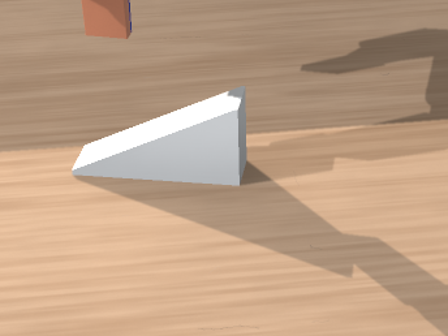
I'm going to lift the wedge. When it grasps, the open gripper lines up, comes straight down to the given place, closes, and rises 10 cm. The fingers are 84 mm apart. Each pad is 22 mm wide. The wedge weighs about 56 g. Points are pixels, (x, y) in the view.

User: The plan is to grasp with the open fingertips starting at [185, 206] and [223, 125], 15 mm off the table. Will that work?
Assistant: Yes
